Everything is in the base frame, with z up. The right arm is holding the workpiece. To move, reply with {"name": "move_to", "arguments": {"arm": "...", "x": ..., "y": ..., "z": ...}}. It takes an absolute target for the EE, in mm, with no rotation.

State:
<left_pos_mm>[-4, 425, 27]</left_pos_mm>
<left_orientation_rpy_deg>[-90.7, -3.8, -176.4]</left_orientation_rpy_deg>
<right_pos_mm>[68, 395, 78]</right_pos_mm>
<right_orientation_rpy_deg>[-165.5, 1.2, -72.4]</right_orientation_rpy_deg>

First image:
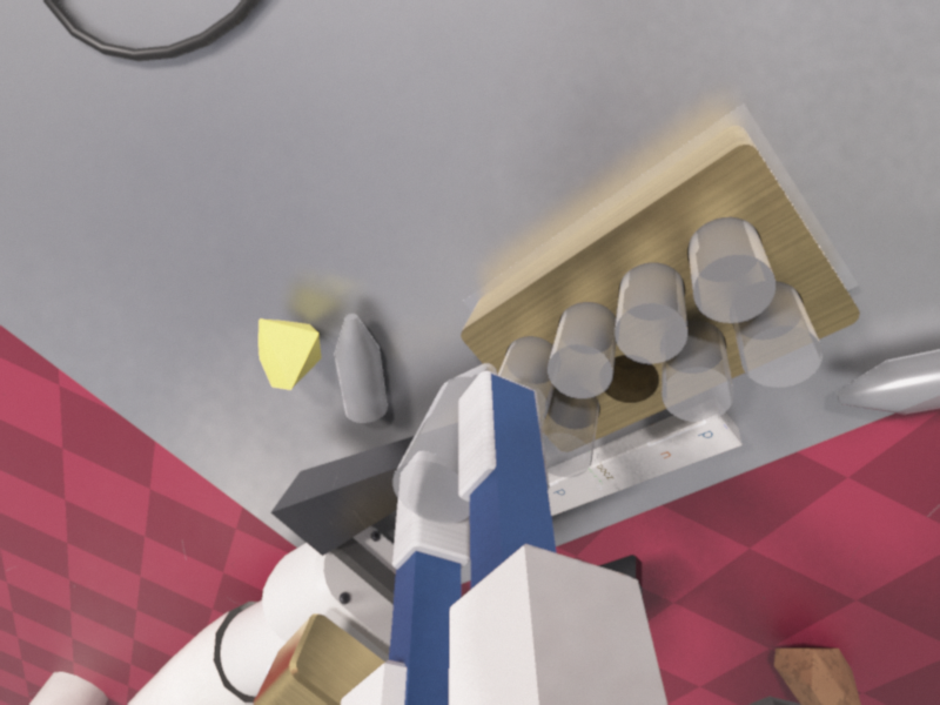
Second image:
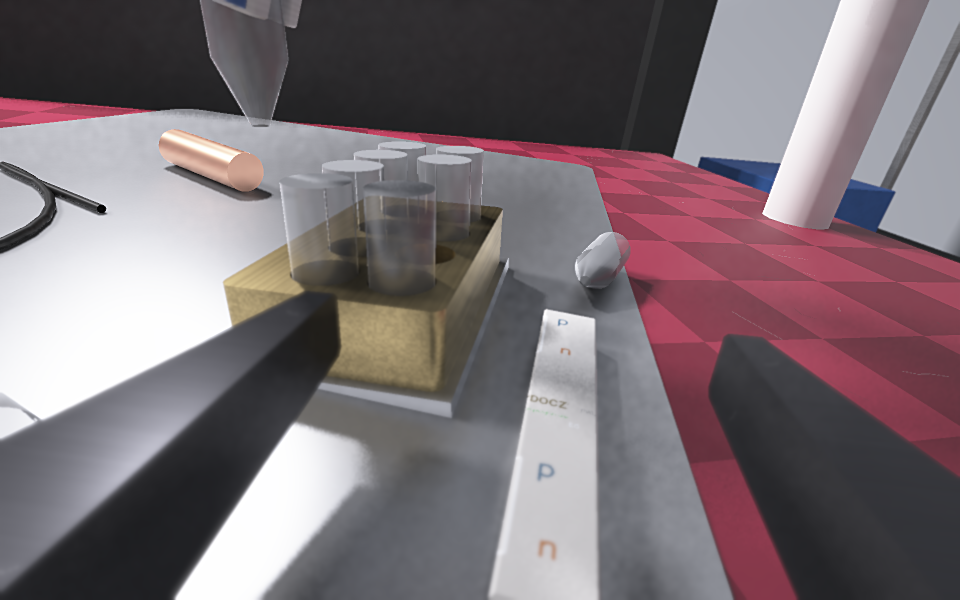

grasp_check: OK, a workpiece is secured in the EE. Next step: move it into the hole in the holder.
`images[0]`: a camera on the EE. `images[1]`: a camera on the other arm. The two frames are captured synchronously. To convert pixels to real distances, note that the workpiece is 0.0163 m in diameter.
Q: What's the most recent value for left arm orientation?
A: [-90.7, -3.8, -176.4]
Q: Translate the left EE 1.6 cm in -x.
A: {"name": "move_to", "arguments": {"arm": "left", "x": -20, "y": 425, "z": 27}}
